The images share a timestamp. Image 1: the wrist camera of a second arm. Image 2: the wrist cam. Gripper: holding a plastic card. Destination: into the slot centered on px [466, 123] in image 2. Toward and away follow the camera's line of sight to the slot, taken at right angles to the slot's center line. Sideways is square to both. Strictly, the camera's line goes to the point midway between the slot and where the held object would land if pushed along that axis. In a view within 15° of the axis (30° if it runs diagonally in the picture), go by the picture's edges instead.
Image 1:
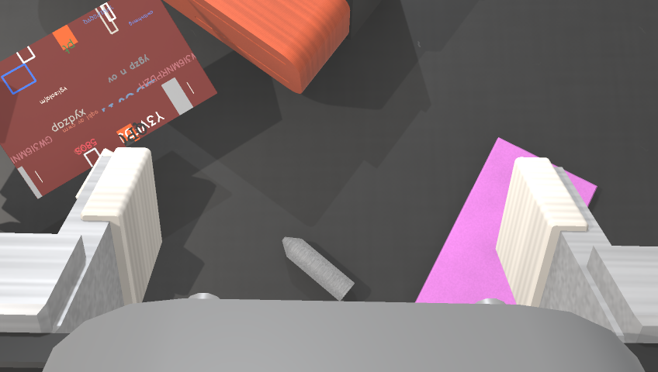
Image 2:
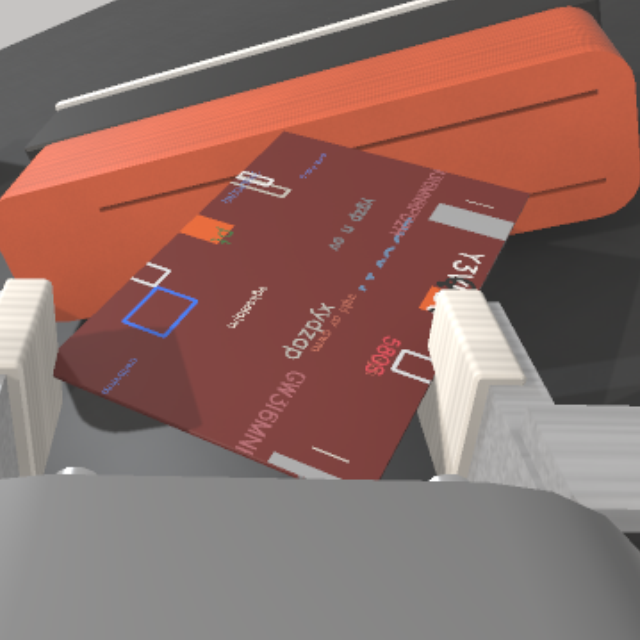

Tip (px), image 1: [183, 37]
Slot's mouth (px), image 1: [234, 28]
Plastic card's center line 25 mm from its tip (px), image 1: [131, 67]
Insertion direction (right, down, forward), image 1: [0.60, -0.79, 0.16]
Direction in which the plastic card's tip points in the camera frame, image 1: [0.84, -0.52, 0.11]
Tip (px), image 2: [400, 162]
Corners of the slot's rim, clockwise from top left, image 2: [349, 148], [592, 90], [593, 95], [351, 153]
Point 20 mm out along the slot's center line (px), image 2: [473, 159]
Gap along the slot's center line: 16.0 mm
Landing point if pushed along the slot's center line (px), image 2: [399, 133]
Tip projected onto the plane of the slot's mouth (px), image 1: [207, 8]

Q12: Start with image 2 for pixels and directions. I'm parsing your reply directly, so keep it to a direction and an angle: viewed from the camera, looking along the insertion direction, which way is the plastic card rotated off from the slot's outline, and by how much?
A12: clockwise 20°

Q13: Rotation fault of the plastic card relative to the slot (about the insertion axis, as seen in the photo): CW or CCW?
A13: CW

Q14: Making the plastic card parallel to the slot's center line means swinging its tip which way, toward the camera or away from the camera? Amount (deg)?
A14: 1 degree away

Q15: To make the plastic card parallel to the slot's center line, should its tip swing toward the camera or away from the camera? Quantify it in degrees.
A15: 1 degree away

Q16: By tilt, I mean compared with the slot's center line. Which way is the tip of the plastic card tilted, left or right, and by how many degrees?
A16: Right, 21 degrees

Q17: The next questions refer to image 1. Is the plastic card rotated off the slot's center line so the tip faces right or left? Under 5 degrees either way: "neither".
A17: Right

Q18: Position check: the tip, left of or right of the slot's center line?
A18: Left

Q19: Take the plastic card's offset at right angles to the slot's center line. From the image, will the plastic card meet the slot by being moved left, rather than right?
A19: No
